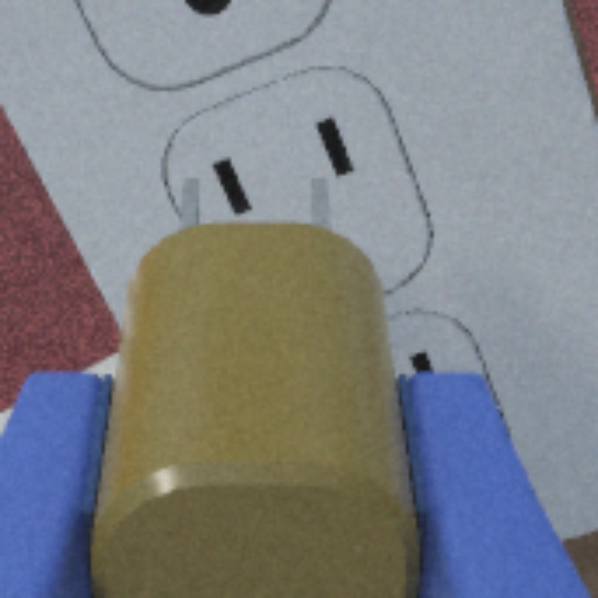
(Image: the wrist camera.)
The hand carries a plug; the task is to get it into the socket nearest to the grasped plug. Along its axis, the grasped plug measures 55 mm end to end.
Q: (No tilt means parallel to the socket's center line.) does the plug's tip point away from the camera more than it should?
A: no
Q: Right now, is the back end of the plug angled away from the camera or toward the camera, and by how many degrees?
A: Away from the camera, 3 degrees
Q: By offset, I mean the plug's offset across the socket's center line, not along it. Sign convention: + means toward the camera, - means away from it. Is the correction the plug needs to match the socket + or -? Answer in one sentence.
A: The correction is -.
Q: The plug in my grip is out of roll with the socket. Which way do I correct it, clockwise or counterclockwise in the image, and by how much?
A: Counterclockwise, by 23°.
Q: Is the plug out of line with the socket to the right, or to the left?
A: left
